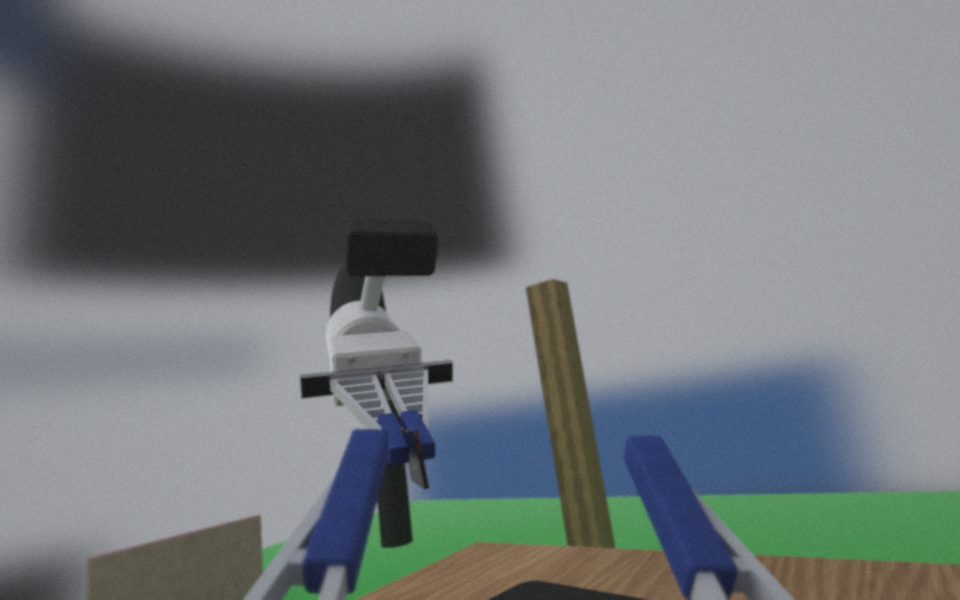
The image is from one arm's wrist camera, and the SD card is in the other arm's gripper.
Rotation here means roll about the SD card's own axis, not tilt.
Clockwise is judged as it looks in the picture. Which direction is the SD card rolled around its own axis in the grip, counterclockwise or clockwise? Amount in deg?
6° counterclockwise
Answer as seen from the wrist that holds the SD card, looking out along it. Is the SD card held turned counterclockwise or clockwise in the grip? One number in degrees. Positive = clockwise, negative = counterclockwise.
+6
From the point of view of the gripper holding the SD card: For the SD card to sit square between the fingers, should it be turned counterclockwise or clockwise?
counterclockwise
